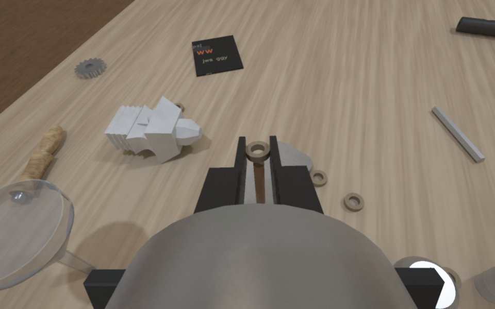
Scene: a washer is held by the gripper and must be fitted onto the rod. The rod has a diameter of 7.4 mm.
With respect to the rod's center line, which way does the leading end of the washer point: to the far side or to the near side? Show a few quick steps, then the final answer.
If it were straight, the washer would be seen about 38° from end-on
It's seen about 47° from end-on
Its upper end leans 47 - 38 = 9° to the far side, so its leading end points to the near side
Answer: near side
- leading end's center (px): (258, 154)
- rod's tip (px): (258, 163)
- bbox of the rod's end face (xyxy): [253, 158, 264, 167]
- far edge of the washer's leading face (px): (257, 146)
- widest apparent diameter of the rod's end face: 11 px
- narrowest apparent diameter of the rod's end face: 9 px
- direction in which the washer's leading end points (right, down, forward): [0.10, 0.73, 0.68]
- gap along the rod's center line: 9.3 mm
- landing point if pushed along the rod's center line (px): (258, 163)
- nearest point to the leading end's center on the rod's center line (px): (258, 154)
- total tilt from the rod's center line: 9°
